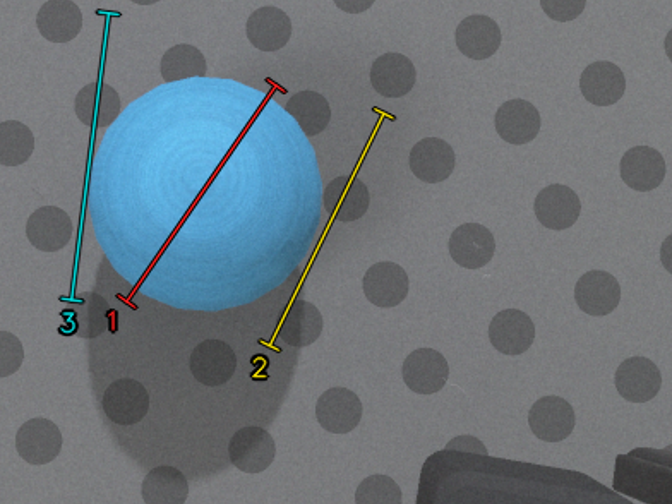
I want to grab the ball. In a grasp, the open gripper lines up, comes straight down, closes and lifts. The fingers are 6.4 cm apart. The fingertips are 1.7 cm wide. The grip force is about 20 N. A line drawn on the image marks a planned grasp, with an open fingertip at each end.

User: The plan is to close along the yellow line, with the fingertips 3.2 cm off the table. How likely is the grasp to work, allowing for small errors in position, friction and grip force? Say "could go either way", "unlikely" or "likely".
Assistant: unlikely
